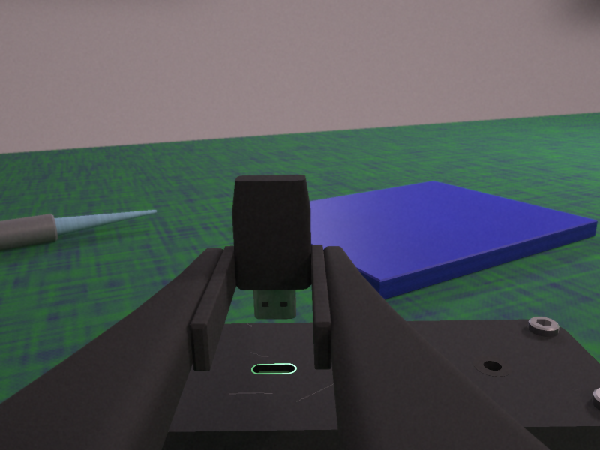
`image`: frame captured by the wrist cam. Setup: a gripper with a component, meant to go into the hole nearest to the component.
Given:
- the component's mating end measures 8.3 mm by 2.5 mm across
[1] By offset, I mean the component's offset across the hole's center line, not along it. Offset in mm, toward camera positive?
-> 4 mm
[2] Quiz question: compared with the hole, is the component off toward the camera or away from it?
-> Toward it
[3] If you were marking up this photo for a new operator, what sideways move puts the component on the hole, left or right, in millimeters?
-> Left, 1 mm
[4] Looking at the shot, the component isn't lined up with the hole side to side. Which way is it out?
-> Right
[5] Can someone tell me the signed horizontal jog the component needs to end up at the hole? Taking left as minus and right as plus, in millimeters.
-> -1 mm
